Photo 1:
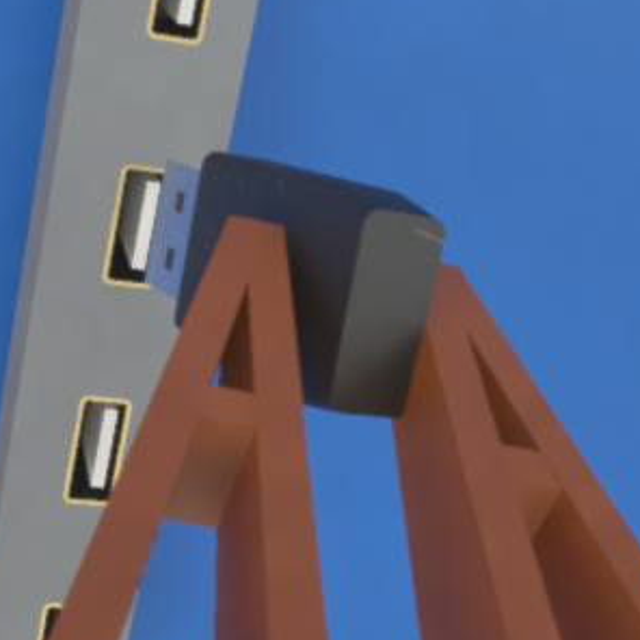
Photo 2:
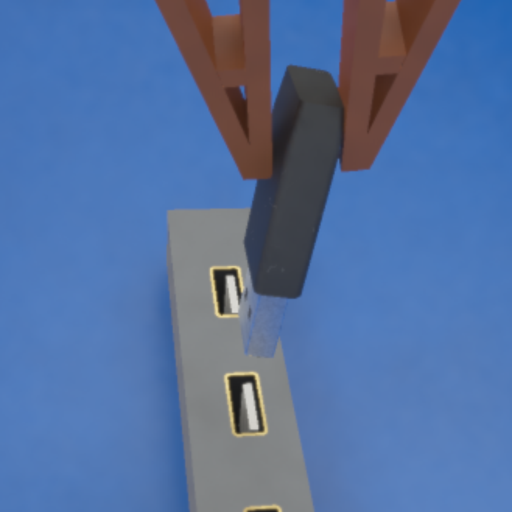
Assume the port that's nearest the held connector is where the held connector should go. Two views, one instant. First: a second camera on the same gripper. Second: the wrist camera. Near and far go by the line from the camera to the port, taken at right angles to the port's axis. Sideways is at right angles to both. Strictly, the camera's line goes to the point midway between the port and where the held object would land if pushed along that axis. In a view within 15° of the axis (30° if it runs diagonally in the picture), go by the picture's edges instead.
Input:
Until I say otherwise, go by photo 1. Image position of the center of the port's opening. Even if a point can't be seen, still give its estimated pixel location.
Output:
(138, 227)
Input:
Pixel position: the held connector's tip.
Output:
(176, 224)
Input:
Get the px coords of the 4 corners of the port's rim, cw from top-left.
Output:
(126, 168), (171, 174), (150, 284), (106, 279)
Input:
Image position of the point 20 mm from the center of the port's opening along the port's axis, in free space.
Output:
(169, 298)
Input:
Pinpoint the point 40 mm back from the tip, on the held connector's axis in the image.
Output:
(381, 313)
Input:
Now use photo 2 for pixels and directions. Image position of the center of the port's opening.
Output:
(245, 403)
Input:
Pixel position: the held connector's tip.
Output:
(254, 335)
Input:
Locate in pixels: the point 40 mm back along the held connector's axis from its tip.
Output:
(314, 91)
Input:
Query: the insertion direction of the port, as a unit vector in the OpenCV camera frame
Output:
[-0.08, 0.68, 0.73]
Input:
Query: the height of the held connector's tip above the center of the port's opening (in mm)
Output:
11.5 mm
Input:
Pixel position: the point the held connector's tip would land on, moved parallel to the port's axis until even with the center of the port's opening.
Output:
(249, 382)
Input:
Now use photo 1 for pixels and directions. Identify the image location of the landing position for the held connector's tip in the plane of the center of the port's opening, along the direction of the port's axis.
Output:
(157, 189)
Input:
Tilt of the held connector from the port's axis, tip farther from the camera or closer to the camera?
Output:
farther
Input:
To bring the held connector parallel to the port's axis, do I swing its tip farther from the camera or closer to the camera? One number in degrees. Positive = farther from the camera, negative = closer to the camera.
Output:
-4
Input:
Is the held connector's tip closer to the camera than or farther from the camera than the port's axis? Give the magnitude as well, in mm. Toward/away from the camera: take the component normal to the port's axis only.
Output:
closer, 2.9 mm
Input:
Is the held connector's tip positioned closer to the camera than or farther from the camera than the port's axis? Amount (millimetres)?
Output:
closer, 2.9 mm
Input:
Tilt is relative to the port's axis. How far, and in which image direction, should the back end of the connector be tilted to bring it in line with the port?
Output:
13° to the left
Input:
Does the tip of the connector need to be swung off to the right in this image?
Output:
Yes.
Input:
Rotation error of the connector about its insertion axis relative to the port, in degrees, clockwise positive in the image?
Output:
+3
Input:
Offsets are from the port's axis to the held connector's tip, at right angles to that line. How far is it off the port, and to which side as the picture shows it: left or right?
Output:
3.5 mm to the right
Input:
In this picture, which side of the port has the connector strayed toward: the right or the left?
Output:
It has strayed toward the right.
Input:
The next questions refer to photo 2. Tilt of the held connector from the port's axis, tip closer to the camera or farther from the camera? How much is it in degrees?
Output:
closer, 13 degrees
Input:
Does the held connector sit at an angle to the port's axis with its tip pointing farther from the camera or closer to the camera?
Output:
closer
